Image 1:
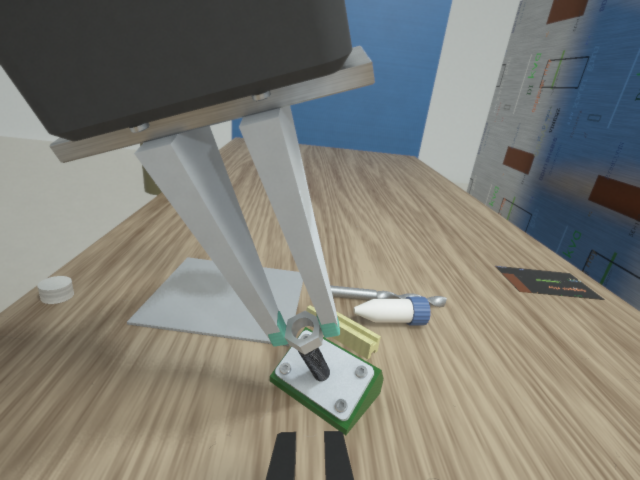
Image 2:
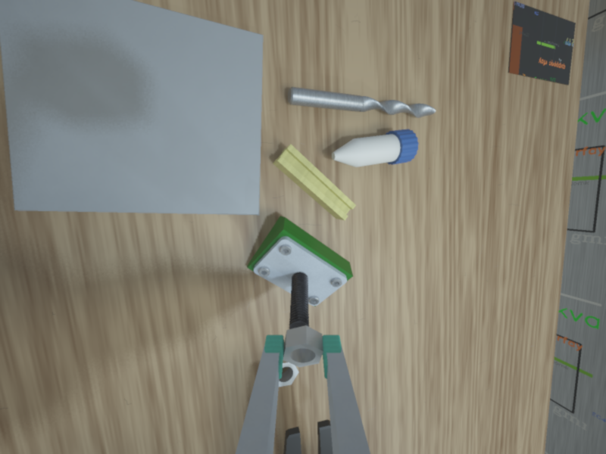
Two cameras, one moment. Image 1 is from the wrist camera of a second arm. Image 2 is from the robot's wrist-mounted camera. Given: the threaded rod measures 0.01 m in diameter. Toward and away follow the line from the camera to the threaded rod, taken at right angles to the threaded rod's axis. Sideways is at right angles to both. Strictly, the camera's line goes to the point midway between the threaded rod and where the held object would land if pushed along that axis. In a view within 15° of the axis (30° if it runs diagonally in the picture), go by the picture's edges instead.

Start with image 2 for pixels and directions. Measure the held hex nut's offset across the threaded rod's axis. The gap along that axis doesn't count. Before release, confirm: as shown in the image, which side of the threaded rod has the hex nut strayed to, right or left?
Right
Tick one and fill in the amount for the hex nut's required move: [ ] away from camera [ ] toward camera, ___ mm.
Away from camera, 2.0 mm
